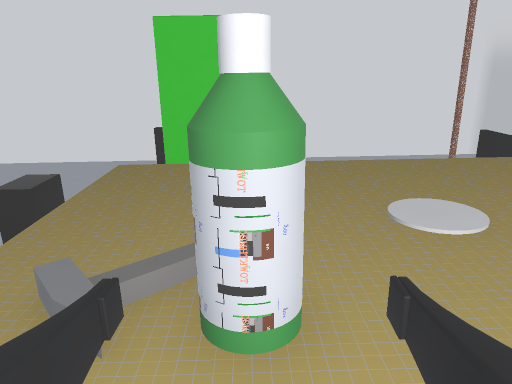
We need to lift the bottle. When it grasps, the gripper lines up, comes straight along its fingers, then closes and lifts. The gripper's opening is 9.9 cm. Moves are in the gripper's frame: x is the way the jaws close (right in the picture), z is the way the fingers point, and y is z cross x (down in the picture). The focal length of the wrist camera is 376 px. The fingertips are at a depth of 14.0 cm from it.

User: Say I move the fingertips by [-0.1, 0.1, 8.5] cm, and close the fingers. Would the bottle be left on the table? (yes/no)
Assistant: no
